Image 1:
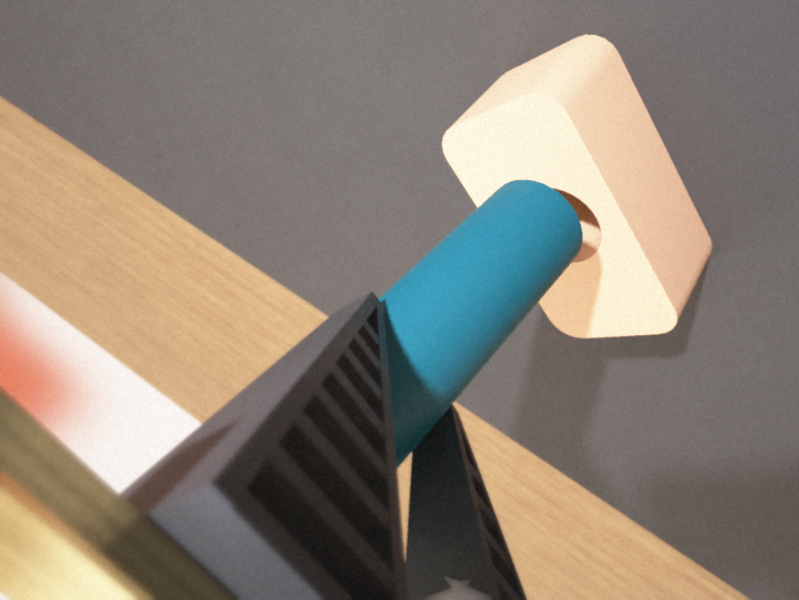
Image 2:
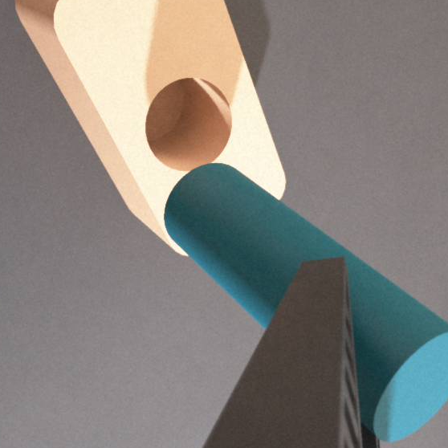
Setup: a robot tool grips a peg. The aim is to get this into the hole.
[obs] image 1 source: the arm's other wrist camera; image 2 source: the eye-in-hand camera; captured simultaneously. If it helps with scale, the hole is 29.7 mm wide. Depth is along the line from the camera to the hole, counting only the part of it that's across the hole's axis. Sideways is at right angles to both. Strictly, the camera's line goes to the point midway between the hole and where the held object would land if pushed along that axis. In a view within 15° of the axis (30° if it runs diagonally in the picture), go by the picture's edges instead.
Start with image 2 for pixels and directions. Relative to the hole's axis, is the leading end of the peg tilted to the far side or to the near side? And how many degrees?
Near side, 5°
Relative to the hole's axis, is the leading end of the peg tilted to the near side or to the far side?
Near side
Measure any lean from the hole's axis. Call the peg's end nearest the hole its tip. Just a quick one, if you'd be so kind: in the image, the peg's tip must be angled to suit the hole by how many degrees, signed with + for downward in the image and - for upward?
+3°
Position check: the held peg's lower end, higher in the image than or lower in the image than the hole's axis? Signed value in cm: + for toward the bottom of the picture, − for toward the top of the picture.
1.82
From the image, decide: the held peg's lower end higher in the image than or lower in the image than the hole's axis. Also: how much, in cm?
Lower, 1.82 cm
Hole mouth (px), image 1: (556, 226)
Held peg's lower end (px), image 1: (534, 225)
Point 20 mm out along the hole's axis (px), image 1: (528, 265)
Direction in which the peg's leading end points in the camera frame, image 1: [0.61, -0.57, 0.55]
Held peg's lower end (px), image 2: (208, 207)
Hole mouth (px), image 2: (190, 126)
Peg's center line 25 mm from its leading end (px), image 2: (254, 246)
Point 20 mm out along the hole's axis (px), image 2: (221, 143)
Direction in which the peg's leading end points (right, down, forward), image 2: [-0.64, -0.49, 0.59]
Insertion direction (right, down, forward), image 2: [-0.63, -0.42, 0.66]
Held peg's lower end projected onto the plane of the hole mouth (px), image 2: (174, 183)
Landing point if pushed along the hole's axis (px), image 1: (568, 180)
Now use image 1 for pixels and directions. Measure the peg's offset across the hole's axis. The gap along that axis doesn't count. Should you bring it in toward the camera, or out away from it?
Out away from it
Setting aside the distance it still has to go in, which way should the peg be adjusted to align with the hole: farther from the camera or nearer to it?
Farther
